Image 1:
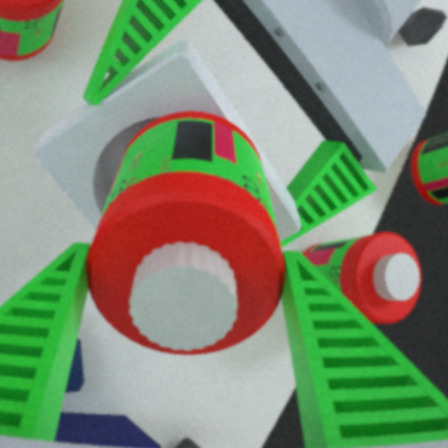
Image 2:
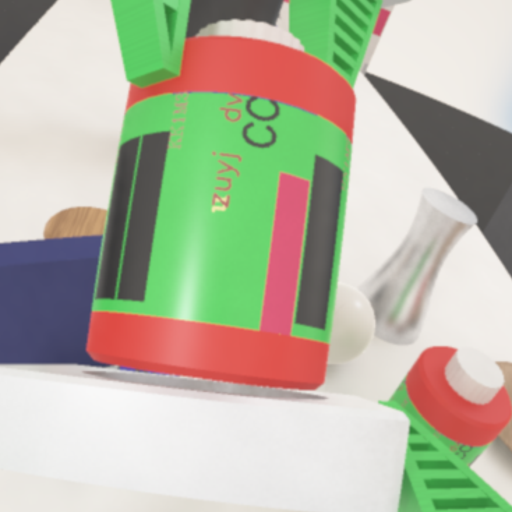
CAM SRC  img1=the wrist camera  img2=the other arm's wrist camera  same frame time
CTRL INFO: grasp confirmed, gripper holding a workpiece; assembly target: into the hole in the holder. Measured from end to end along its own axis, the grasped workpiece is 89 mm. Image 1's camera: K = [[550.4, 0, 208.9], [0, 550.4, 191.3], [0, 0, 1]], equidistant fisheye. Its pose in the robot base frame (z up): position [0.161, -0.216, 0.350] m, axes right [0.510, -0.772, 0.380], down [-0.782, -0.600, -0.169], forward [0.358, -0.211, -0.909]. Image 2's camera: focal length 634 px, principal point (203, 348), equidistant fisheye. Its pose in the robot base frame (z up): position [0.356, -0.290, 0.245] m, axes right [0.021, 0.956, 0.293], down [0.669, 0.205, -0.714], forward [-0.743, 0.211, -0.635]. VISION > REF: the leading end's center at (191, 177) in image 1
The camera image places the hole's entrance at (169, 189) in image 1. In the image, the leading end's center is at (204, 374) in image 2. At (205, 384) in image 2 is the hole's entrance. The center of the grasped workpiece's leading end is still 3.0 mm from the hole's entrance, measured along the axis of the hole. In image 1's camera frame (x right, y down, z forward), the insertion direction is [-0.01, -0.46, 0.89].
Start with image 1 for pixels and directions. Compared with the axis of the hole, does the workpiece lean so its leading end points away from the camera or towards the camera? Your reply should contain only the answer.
away
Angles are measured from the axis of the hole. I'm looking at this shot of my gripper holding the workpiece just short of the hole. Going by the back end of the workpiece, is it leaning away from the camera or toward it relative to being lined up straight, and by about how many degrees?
Toward the camera, 2°
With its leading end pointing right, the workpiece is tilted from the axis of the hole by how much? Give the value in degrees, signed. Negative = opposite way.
+1
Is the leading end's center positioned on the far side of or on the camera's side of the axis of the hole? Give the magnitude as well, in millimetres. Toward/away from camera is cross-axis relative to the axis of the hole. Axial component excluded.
camera's side, 8 mm
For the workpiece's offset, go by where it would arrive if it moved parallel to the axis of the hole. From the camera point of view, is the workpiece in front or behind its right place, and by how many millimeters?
In front, 8 mm
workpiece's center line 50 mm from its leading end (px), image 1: (187, 239)
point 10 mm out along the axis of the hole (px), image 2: (209, 347)
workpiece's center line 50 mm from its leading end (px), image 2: (231, 179)
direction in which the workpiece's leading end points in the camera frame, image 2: [-0.14, 0.99, 0.00]
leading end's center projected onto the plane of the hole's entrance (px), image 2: (203, 386)
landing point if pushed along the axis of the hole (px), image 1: (192, 174)
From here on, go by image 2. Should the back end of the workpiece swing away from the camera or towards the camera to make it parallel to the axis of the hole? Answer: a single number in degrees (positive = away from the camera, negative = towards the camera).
+1
